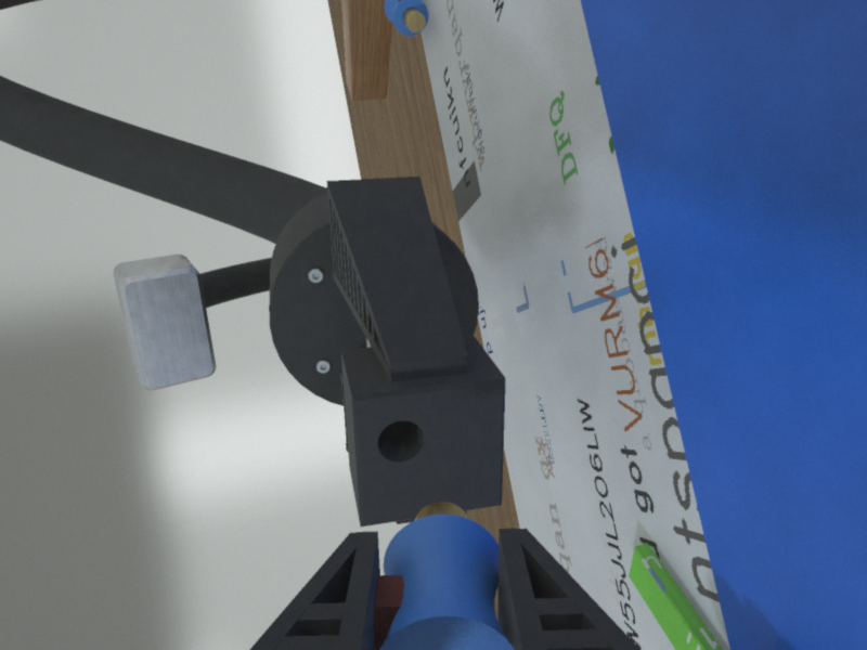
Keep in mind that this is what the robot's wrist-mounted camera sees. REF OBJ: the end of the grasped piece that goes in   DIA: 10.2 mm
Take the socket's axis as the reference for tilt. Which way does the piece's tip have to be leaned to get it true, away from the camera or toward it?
Toward
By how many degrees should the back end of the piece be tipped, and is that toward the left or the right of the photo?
11°, toward the right.
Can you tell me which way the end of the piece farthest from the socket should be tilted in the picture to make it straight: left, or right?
Right
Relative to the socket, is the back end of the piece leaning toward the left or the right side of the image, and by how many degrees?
Toward the left side, 11 degrees
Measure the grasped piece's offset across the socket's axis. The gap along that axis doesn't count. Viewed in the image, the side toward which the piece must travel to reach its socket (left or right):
Left
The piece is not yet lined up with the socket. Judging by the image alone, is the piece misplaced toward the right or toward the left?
Toward the right
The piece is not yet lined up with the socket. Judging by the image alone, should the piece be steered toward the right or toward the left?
Toward the left
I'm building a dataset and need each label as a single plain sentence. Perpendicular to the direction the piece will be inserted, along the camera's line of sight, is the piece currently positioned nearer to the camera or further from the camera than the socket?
It is positioned further from the camera.
